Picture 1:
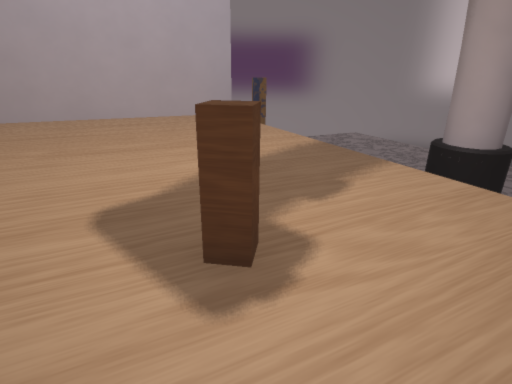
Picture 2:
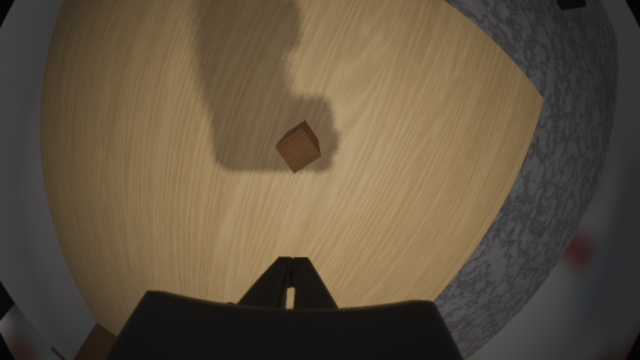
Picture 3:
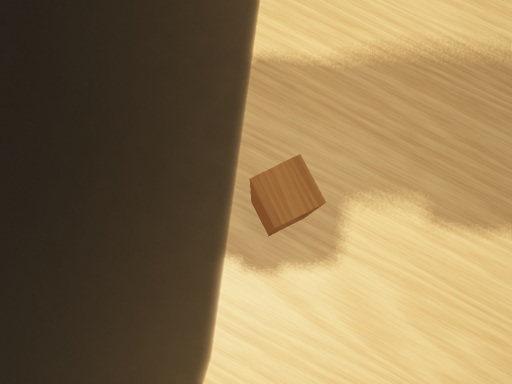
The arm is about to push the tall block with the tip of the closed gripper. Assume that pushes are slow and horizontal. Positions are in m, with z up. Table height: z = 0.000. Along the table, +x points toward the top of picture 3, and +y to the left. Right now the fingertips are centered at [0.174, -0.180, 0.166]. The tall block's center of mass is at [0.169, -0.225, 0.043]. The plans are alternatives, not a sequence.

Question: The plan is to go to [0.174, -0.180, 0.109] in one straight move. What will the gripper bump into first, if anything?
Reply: Nothing

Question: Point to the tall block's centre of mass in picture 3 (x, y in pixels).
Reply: [281, 202]

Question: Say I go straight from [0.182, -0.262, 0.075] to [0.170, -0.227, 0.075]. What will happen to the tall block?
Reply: It starts to tip over.

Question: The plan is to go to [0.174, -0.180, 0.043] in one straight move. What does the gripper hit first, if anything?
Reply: Nothing
